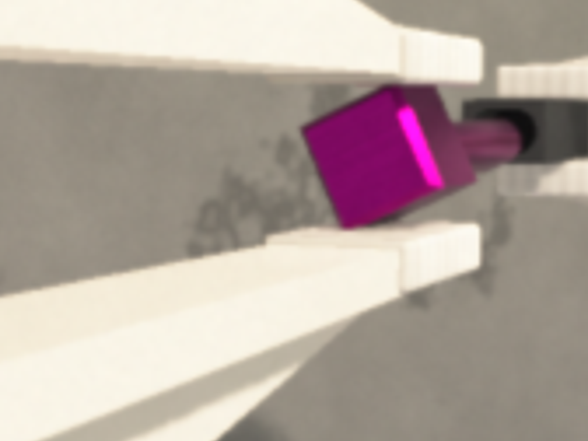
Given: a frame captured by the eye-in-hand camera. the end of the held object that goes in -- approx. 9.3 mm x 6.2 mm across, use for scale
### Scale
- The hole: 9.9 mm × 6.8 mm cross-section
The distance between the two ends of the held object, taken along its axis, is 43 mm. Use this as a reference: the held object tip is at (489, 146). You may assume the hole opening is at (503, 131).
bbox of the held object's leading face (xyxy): [458, 119, 520, 173]
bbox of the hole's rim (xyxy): [469, 107, 536, 155]
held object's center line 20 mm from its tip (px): (438, 151)
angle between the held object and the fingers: 0°
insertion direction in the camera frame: [0.25, 0.02, 0.97]
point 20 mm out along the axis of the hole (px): (468, 133)

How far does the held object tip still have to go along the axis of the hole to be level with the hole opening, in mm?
Can't tell exactly from nearly end-on: about 0 to 14 mm. A side view would help.
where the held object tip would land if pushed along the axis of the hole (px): (499, 145)

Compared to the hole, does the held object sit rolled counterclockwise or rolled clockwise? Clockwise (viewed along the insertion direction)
counterclockwise

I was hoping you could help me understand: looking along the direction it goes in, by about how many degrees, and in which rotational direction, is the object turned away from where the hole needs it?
24° counterclockwise

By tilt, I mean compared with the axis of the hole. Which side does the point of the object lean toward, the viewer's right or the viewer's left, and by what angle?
The viewer's right, 5°

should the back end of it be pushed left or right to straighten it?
right

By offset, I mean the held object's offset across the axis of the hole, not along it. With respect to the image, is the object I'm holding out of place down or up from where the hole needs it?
down

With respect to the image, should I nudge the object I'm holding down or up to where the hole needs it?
up

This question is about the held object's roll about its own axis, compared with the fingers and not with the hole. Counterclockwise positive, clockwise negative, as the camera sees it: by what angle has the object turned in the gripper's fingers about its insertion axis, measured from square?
25°

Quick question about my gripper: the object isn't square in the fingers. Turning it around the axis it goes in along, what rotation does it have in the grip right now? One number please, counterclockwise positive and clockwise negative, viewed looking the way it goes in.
25°
